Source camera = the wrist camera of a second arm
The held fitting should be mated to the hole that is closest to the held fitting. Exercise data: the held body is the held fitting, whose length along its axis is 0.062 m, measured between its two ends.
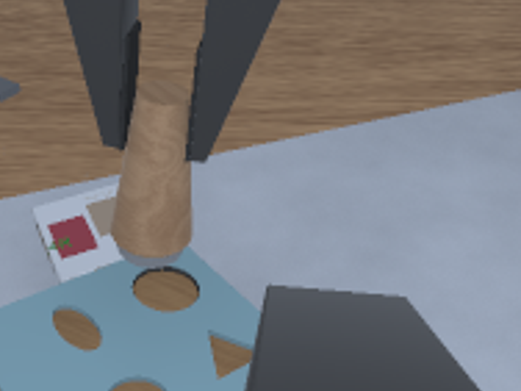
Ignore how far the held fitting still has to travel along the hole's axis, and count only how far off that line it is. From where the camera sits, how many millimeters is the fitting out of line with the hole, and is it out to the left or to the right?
7.1 mm, to the left
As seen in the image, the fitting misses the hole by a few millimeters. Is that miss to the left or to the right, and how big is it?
To the left, 7.1 mm
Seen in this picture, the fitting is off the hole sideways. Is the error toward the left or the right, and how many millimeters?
Toward the left, 7.1 mm
